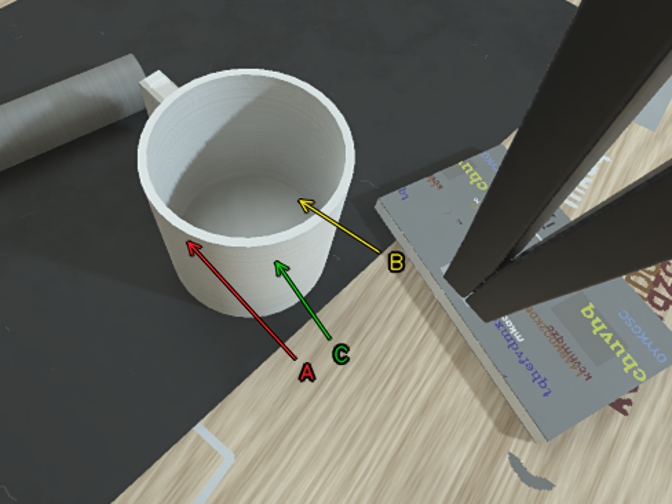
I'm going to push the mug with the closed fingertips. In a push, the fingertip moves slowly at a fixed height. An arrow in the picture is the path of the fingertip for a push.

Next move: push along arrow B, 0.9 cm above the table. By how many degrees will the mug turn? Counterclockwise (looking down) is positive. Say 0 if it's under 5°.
27
